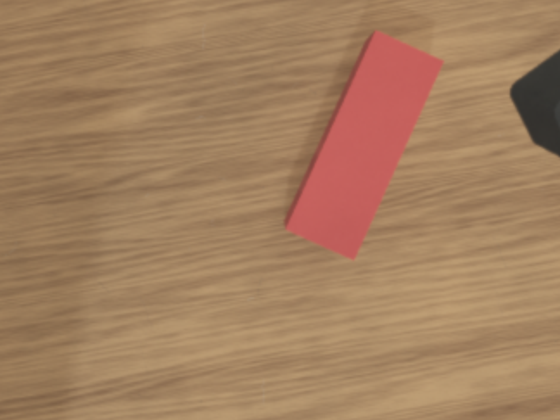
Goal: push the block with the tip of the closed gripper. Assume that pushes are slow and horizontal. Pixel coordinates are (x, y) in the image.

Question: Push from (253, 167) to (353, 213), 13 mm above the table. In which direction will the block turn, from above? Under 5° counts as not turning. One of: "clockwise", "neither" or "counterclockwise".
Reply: counterclockwise
